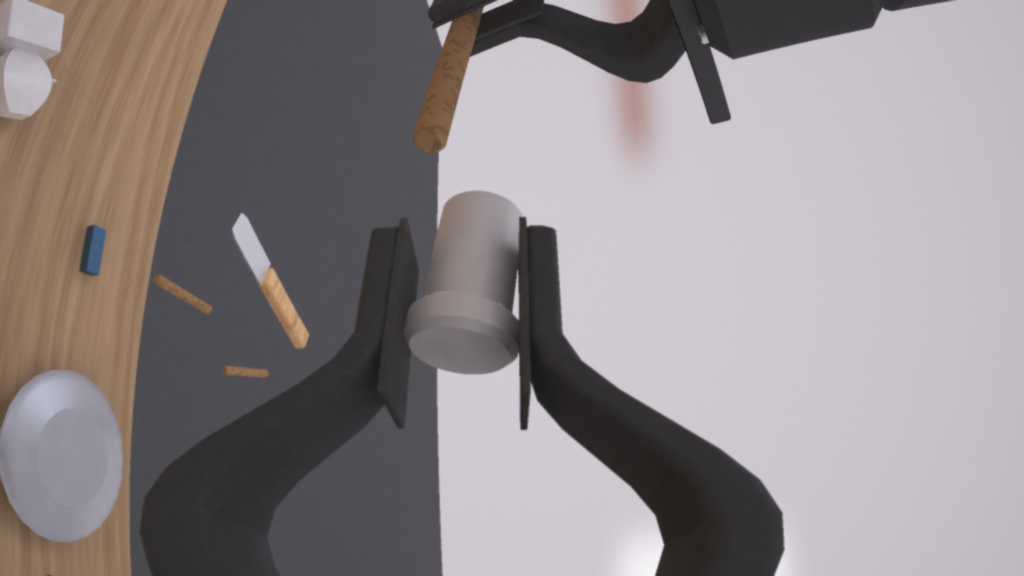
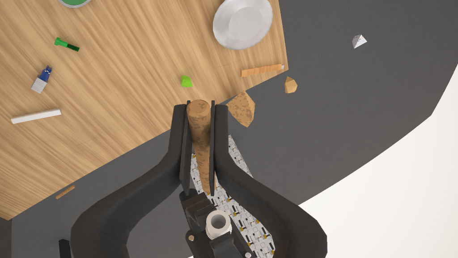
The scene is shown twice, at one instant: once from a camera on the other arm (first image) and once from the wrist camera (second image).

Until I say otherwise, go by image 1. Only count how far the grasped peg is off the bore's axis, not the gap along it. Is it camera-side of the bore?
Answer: No.
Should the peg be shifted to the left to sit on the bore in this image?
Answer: No
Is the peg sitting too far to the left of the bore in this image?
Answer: Yes
